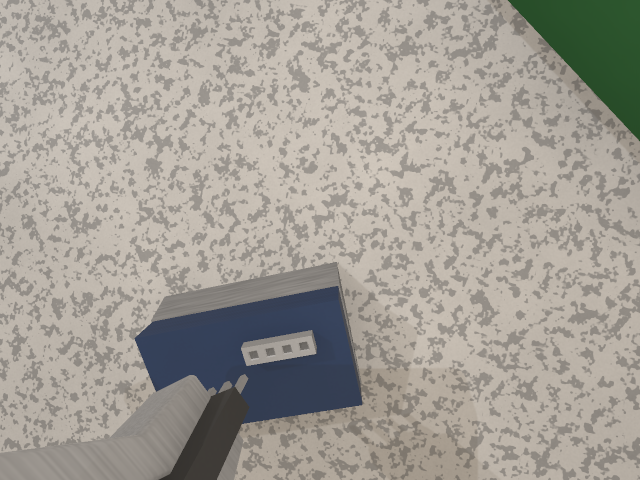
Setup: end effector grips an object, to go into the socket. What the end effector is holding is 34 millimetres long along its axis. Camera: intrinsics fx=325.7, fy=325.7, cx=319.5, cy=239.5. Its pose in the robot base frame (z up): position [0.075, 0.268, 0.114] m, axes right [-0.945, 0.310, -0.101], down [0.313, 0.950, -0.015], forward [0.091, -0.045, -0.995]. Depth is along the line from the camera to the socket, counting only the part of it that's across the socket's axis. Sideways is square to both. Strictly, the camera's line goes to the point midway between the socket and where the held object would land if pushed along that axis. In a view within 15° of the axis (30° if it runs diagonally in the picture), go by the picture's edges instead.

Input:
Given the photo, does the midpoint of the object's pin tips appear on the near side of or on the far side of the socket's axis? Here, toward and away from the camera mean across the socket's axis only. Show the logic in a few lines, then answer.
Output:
Tip at (220, 387), socket at (278, 351)
Gap along the axis ≈ 13.4 mm
Pushed straight in, it lands at (235, 355)
Its miss has a component of 19.2 px to the far side
Scale that way ≈ 2.96 px/mm
Offset = 19.2 / 2.96 = 6.5 mm
Answer: Far side

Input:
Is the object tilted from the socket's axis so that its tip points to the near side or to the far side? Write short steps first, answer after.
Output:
Tip at (220, 387)
20 mm back along its center line: (176, 460)
If it were straight, that would be at (186, 457)
The difference has a component of 6.5 px to the far side
At about 3.94 px/mm, that's 6.5 / 3.94 = 1.6 mm
Its back end leans asin(1.6 / 20) = 5° that way, so its tip points to the near side
Answer: Near side

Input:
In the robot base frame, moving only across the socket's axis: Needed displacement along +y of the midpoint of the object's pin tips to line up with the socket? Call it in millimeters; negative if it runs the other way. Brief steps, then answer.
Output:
Move right ≈ 11.1 mm, along [-0.76, 0.63, -0.15]
Move to the far side ≈ -6.5 mm, along [0.65, 0.73, -0.22]
y: 11.1 × 0.63 + -6.5 × 0.73 = 2.2 mm
Answer: 2.2

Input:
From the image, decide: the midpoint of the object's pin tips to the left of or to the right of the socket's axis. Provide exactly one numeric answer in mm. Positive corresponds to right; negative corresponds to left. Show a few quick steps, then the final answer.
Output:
Tip at (220, 387), socket at (278, 351)
Gap along the axis ≈ 13.4 mm
Pushed straight in, it lands at (235, 355)
Its miss has a component of 37.8 px left
Scale that way ≈ 3.41 px/mm
Offset = 37.8 / 3.41 = 11.1 mm
Answer: -11.1

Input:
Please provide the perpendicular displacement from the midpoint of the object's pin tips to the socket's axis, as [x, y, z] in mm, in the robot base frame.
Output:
[-12.6, 2.3, -0.2]

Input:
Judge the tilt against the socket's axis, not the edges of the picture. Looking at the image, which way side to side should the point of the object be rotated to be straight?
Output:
Left

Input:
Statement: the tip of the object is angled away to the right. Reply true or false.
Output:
true

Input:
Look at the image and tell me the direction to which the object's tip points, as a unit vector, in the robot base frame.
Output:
[-0.15, -0.28, -0.95]

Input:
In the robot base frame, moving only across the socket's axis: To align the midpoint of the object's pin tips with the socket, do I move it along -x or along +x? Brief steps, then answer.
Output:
Move right ≈ 11.1 mm, along [-0.76, 0.63, -0.15]
Move to the far side ≈ -6.5 mm, along [0.65, 0.73, -0.22]
x: 11.1 × -0.76 + -6.5 × 0.65 = -12.7 mm
Answer: -x

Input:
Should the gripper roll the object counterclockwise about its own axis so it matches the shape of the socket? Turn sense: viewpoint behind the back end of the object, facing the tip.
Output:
No

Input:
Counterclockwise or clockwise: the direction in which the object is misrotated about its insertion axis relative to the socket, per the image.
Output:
counterclockwise

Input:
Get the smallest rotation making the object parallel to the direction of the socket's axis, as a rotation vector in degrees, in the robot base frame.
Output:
[1, -6, 2]
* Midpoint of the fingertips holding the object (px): (197, 419)
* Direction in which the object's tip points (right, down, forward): [0.15, -0.29, 0.94]
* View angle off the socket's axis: 35°
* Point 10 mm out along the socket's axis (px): (272, 373)
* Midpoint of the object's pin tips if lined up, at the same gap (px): (269, 381)
